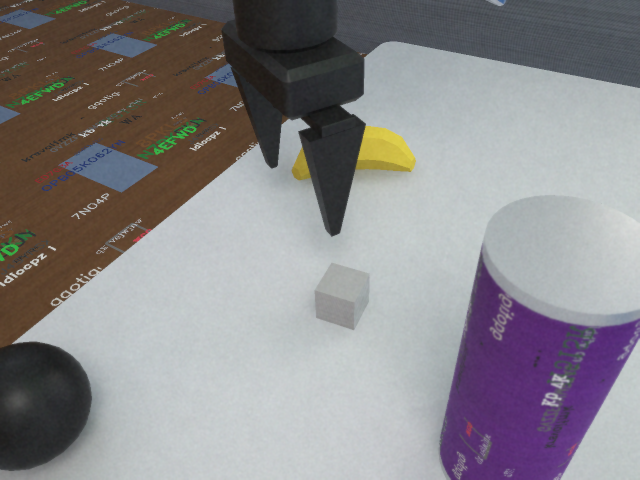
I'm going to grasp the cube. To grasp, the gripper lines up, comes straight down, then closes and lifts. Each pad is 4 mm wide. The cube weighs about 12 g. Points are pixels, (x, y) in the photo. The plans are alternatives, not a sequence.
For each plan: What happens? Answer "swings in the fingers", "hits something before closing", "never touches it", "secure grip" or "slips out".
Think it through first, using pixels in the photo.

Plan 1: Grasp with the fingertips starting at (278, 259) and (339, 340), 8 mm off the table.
Way in: clear.
The fingers overlap it by 16 mm from their tips.
They meet a corner or a slope.
That's too steep for friction to hold.
Answer: slips out

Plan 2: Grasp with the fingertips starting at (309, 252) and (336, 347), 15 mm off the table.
Way in: clear.
The fingers overlap it by 9 mm from their tips.
They meet a corner or a slope.
That's too steep for friction to hold.
Answer: slips out

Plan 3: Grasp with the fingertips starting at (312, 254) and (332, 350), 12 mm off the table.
Way in: clear.
The fingers overlap it by 12 mm from their tips.
They meet a corner or a slope.
That's too steep for friction to hold.
Answer: slips out

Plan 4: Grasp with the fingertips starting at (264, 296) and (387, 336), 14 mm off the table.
Way in: clear.
Between the pads: nothing. They close 5 mm to the side of it.
Answer: never touches it

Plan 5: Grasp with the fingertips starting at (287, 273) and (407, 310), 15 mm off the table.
Way in: clear.
The fingers overlap it by 9 mm from their tips.
Width at the pads: 23 mm
Once gripped, the pads press on it head-on.
Weight: about 12 g
Center of mass: (342, 296), 1 mm horizontally from the middle of where it's gripped
The pads can hold that.
Answer: secure grip

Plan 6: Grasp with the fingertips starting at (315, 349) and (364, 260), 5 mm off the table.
Way in: the body of the gripper hits the can at (580, 210).
Answer: hits something before closing

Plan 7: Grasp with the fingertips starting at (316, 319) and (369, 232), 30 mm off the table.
Way in: clear.
Between the pads: nothing. They close 6 mm short of it.
Answer: never touches it
